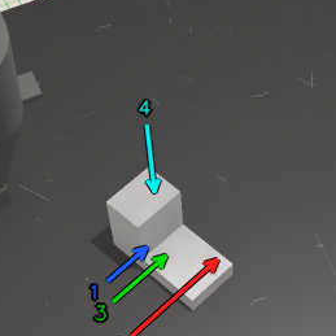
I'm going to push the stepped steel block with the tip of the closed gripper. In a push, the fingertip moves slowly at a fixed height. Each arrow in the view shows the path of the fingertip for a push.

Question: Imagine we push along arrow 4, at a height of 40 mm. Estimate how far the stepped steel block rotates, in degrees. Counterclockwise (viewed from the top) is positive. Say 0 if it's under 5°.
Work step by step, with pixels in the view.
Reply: The push goes from [146, 125] to [154, 191].
In the view, it goes mostly down.
The center of mass is at [158, 232]. Projected to the push's height, it's at [156, 217].
The push's line passes through the center of mass.
Pushing down, through the center of mass, slides it with almost no turn.
Answer: 0
